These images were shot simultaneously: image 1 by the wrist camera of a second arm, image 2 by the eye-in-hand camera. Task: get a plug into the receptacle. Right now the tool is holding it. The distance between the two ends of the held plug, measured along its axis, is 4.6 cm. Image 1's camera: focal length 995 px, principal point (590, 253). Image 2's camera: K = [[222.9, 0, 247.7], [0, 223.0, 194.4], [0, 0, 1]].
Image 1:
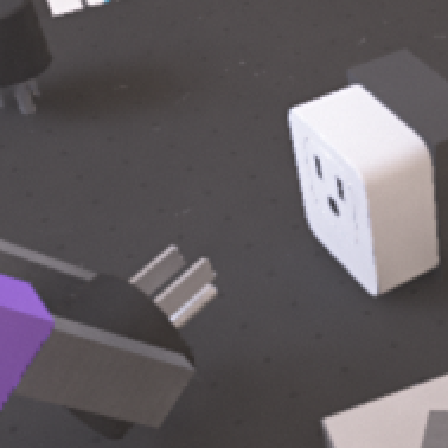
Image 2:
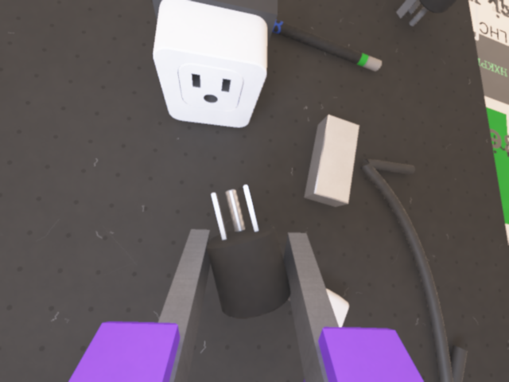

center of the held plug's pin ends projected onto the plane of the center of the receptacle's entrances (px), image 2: (234, 93)
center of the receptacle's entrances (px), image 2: (210, 90)
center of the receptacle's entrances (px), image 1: (331, 191)
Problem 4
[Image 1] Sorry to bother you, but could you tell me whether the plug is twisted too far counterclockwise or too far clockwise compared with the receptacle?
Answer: Counterclockwise
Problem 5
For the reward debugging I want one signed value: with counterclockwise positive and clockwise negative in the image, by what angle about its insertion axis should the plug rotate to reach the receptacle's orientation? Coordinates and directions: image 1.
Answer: -9°
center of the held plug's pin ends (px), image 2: (229, 189)
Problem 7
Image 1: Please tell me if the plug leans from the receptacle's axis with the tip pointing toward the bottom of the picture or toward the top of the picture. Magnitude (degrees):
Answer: up, 17 deg
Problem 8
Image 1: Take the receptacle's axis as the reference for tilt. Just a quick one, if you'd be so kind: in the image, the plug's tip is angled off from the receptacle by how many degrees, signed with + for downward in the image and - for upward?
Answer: -17°
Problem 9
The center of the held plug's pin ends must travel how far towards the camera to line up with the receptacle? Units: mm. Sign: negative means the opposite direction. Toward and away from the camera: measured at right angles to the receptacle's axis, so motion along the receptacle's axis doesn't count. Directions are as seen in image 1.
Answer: -8.4
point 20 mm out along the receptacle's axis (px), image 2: (208, 131)
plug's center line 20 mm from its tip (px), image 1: (146, 323)
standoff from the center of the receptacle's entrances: 45.4 mm
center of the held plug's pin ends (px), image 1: (203, 273)
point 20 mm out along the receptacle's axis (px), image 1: (270, 217)
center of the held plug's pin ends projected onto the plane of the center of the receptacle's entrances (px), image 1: (349, 208)
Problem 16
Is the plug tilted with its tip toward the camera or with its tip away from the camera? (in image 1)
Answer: It's tilted 8° with its tip away from the camera.
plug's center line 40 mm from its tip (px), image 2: (252, 282)
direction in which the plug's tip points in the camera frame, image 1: [0.53, -0.64, 0.55]
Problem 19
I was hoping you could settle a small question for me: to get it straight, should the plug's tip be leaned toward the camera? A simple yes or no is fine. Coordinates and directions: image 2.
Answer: No
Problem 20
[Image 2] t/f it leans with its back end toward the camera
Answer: false
